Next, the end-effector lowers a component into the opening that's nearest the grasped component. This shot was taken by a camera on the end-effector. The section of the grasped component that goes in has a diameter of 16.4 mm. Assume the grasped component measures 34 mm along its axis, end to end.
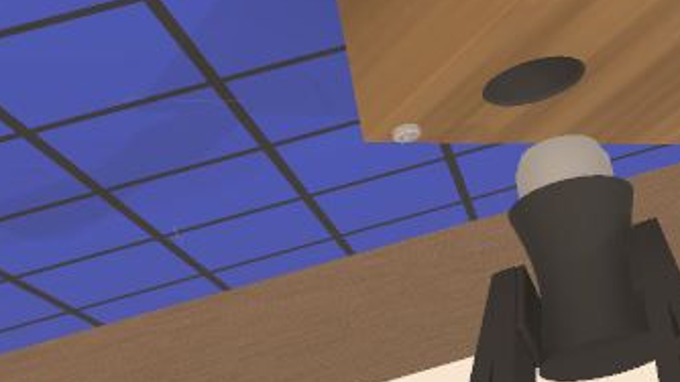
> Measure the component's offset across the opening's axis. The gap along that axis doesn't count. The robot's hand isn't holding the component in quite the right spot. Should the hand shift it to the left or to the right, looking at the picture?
It should shift it to the left.

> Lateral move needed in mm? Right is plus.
-0.7 mm

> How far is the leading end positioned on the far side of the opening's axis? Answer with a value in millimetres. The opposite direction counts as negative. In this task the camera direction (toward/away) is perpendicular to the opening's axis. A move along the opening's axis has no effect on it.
5.4

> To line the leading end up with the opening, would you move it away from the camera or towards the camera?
Towards

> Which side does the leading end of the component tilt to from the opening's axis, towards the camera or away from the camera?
Away

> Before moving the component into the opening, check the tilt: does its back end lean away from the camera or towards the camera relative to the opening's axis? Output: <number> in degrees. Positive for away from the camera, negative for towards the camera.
-6
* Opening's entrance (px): x=534, y=82
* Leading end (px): x=559, y=154
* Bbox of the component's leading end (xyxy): [520, 134, 597, 172]
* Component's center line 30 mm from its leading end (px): x=600, y=330
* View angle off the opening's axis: 67°
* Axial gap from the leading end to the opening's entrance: 11.7 mm
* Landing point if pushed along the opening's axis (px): x=541, y=92
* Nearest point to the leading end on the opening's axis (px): x=552, y=144
